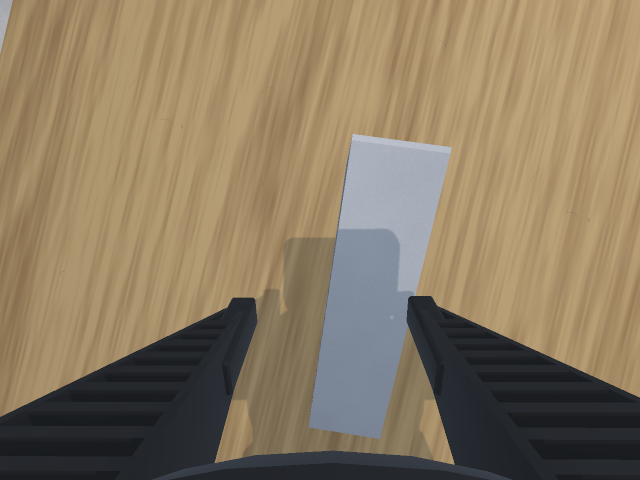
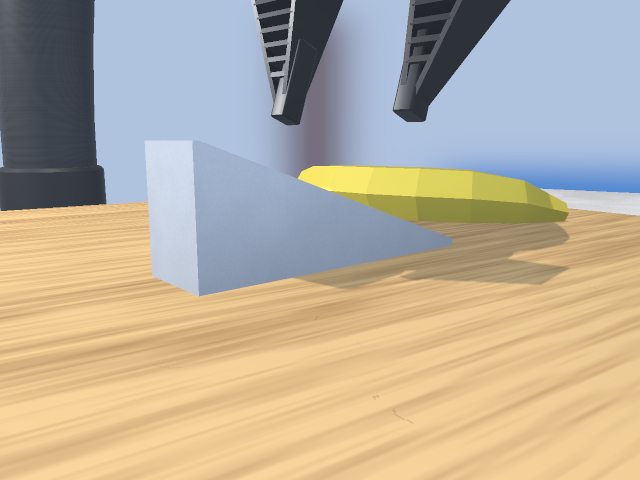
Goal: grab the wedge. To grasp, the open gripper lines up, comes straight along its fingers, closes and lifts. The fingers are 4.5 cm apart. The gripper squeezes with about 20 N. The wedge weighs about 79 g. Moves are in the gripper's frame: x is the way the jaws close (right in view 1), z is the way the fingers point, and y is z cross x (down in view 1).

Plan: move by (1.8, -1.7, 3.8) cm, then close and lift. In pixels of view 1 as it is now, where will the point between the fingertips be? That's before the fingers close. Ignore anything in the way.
(377, 219)

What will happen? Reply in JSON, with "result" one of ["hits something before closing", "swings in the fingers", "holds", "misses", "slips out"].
{"result": "holds"}

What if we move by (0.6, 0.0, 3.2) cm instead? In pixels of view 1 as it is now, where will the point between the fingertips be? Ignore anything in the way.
(345, 266)

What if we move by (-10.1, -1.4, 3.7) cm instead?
(76, 230)

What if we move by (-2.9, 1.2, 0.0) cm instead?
(240, 343)

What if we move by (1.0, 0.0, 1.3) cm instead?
(361, 289)

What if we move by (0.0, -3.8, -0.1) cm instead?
(329, 184)

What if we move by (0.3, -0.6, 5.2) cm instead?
(337, 233)
